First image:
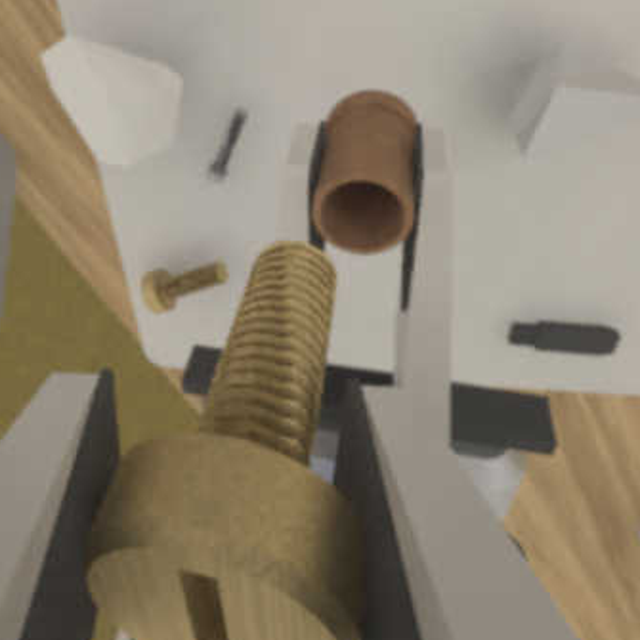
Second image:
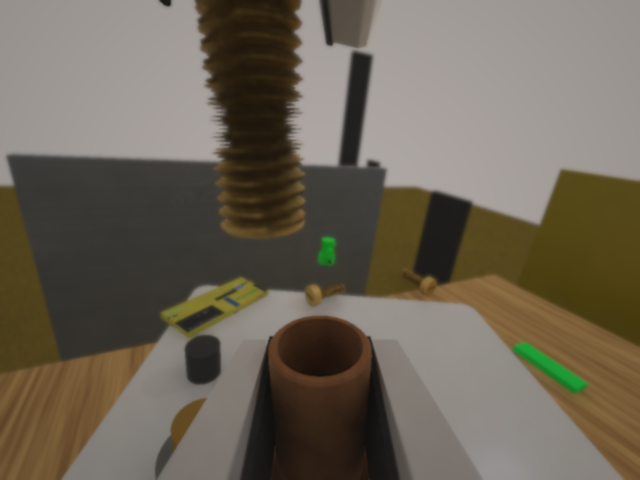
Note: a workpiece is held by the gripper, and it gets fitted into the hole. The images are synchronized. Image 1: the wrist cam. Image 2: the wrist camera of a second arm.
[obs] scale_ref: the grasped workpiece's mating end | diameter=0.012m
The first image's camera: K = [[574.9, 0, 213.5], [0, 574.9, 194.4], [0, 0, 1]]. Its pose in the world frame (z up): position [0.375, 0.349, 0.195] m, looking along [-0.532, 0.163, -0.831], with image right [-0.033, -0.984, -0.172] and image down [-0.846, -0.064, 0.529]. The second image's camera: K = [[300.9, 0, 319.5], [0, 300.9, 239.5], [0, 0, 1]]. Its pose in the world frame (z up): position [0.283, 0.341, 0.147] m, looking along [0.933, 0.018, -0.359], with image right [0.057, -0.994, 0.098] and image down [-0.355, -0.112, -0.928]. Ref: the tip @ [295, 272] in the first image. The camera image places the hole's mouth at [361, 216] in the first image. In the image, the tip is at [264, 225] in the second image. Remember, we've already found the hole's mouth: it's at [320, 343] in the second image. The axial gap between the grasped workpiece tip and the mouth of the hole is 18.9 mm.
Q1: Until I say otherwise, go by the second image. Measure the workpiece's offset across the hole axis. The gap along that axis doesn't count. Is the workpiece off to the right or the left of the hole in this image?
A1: The left

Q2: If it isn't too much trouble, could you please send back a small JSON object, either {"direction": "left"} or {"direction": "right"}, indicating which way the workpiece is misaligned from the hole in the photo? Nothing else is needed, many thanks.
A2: {"direction": "left"}

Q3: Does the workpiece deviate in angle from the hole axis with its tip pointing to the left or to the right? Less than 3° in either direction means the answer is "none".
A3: none

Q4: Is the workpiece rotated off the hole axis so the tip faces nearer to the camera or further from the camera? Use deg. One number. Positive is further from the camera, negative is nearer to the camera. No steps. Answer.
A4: 0

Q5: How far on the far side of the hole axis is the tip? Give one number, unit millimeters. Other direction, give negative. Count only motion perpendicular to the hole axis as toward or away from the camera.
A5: 3.0
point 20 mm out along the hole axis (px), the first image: [352, 297]
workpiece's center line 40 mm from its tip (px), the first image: [220, 576]
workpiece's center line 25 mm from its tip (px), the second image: [250, 16]
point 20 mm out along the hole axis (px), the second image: [320, 222]
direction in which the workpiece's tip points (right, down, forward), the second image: [0.00, 0.94, 0.35]
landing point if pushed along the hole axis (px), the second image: [271, 334]
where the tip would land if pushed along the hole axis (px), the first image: [312, 201]
